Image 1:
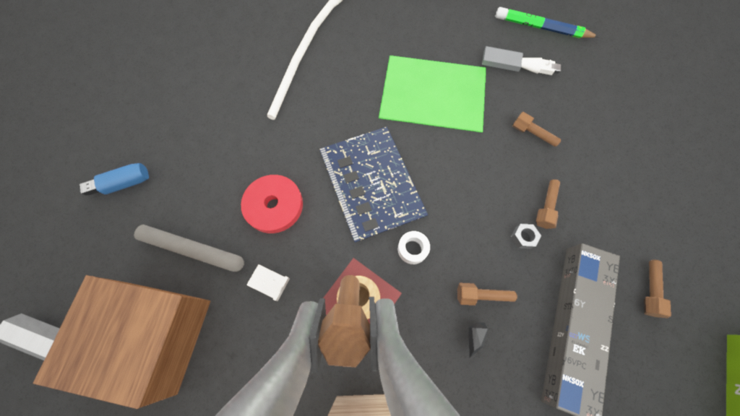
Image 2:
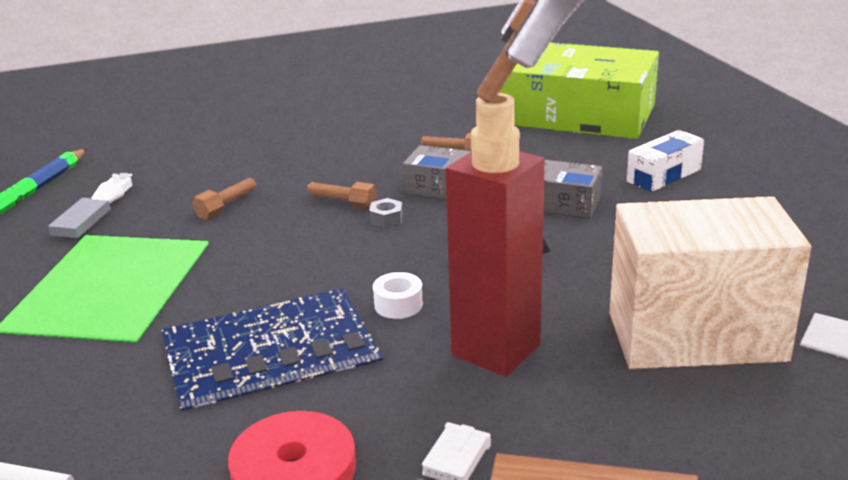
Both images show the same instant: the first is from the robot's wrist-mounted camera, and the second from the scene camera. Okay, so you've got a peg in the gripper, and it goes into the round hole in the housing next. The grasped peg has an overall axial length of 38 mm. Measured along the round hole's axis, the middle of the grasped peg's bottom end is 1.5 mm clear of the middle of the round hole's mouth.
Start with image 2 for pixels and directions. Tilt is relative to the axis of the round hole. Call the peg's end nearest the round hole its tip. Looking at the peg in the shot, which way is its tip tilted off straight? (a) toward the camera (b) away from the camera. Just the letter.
a
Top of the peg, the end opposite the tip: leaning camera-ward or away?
Away
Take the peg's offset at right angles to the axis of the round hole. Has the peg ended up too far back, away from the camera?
No
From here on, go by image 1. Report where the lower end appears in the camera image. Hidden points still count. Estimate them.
[350, 282]
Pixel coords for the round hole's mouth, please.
[357, 294]
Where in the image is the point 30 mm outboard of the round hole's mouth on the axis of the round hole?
[353, 285]
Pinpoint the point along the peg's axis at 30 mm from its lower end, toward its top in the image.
[345, 328]
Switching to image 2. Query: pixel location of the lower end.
[483, 98]
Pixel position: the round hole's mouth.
[495, 99]
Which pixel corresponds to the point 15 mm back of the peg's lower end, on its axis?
[505, 63]
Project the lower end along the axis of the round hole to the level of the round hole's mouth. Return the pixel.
[483, 102]
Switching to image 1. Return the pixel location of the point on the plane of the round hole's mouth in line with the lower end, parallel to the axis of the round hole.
[350, 283]
